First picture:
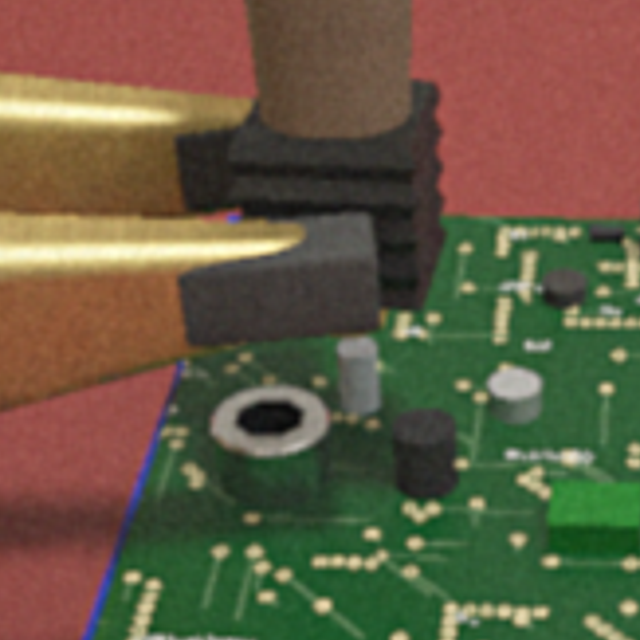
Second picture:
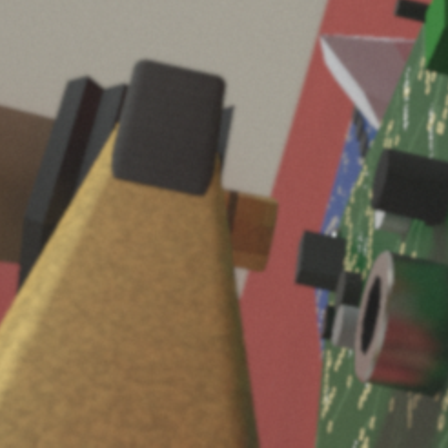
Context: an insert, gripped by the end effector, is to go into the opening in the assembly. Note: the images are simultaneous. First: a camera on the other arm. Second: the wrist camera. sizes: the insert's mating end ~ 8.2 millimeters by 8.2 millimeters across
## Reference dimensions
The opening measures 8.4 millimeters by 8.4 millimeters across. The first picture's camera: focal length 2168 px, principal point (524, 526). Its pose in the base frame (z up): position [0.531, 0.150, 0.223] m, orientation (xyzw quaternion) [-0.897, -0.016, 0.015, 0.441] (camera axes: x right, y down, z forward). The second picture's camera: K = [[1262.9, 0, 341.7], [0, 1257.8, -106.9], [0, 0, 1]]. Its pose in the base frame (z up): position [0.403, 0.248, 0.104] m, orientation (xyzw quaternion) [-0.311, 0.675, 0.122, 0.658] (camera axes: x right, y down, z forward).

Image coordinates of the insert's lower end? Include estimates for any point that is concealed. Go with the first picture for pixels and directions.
(350, 322)

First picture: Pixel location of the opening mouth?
(269, 417)

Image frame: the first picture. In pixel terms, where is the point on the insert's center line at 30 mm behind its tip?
(334, 85)

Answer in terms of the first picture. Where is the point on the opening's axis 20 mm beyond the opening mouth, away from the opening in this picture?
(255, 274)

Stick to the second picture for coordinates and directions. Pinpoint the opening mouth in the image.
(370, 314)

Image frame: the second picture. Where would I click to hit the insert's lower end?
(270, 235)

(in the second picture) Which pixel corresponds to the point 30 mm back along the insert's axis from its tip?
(17, 186)

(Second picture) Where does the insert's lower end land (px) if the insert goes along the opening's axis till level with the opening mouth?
(367, 256)

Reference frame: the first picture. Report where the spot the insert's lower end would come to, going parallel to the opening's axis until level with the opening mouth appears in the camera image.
(356, 405)

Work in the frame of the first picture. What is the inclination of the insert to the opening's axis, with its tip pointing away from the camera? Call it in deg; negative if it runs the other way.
-2

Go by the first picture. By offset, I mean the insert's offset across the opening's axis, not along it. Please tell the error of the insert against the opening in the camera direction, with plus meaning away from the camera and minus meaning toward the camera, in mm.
+1 mm

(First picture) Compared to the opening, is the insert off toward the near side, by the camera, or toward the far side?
Toward the far side, 1 mm.

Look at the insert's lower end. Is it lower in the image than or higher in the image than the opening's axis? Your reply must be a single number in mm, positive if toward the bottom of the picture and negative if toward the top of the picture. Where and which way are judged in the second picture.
-6
